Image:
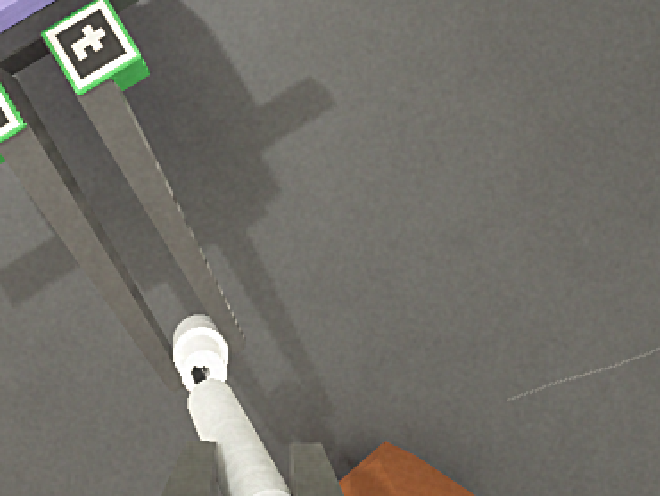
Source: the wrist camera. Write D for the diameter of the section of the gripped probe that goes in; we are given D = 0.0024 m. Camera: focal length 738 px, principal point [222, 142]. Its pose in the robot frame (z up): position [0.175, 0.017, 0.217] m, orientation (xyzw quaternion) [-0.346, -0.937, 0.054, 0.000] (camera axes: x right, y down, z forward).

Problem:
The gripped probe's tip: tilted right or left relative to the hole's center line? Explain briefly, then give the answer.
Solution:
Tip at [194, 366]
30 mm back along its center line: [226, 433]
If it were straight, that would be at [201, 435]
The difference has a component of 24.6 px right
At about 6.87 px/mm, that's 24.6 / 6.87 = 3.6 mm
Its rear end leans asin(3.6 / 30) = 7° that way, so its tip points left
Answer: Left
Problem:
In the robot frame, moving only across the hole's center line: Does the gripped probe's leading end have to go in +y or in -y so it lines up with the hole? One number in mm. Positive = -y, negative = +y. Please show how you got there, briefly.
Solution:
Move right ≈ 1.8 mm, along [-0.84, 0.53, -0.09]
Move away from the camera ≈ 8.2 mm, along [0.54, 0.83, -0.15]
y: 1.8 × 0.53 + 8.2 × 0.83 = 7.8 mm
Answer: -7.8
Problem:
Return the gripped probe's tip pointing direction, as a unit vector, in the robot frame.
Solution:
[0.09, -0.25, -0.96]
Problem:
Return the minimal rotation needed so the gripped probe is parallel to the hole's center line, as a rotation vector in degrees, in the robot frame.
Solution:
[4, 5, -1]
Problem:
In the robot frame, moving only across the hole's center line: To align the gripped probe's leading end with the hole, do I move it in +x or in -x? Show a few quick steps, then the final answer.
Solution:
Move right ≈ 1.8 mm, along [-0.84, 0.53, -0.09]
Move away from the camera ≈ 8.2 mm, along [0.54, 0.83, -0.15]
x: 1.8 × -0.84 + 8.2 × 0.54 = 2.9 mm
Answer: +x
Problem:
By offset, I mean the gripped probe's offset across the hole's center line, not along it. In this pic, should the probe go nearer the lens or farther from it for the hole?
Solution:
Farther
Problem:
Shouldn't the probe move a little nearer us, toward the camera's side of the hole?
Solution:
No
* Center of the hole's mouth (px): [203, 373]
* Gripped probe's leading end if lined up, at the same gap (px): [209, 407]
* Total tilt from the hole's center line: 7°
